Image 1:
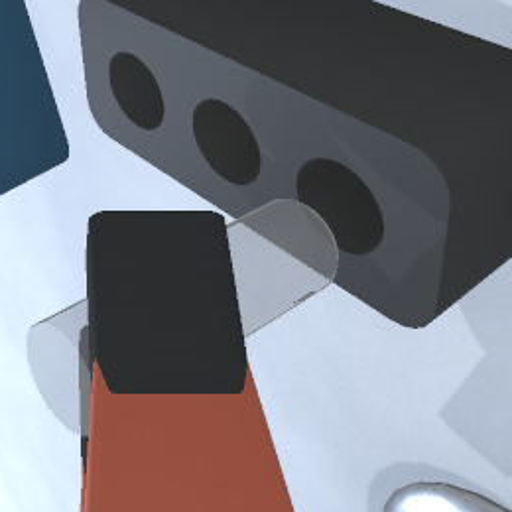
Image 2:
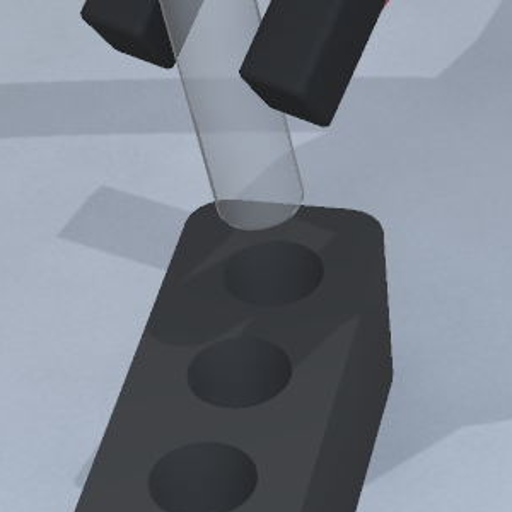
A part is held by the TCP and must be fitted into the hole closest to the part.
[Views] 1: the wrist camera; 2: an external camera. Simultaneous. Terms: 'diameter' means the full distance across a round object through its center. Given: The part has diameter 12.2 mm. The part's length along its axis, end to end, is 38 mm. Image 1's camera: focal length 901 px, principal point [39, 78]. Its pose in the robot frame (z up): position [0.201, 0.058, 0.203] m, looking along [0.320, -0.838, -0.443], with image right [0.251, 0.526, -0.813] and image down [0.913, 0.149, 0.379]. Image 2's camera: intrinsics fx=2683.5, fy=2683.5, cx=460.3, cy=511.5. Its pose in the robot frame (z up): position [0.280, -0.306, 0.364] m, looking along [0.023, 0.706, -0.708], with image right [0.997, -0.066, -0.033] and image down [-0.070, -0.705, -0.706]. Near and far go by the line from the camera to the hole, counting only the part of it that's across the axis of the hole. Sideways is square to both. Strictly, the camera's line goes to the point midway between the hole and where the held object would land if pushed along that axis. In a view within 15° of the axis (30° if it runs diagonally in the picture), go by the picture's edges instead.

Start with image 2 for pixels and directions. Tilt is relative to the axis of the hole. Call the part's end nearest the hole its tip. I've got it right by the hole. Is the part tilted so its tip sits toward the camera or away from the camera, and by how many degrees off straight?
Tip toward the camera, 5°
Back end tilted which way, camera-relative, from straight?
Away from the camera.
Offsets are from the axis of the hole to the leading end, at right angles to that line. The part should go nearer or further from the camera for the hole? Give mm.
Nearer, 2.5 mm.
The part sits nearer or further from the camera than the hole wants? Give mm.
Further, 2.5 mm.
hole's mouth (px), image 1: [338, 206]
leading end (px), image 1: [301, 242]
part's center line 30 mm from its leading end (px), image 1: [121, 344]
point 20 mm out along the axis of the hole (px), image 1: [229, 278]
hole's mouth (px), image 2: [273, 273]
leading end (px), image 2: [262, 206]
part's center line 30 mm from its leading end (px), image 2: [212, 17]
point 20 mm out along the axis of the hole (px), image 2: [260, 157]
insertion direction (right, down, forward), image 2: [0.03, 0.71, 0.71]
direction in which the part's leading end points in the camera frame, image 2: [0.17, 0.74, 0.65]
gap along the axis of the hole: 9.8 mm
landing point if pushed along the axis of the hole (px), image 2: [268, 261]
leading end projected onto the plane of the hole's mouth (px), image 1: [353, 207]
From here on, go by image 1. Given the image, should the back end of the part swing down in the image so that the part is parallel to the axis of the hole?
yes
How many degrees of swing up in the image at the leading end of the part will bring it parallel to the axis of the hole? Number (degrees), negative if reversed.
3
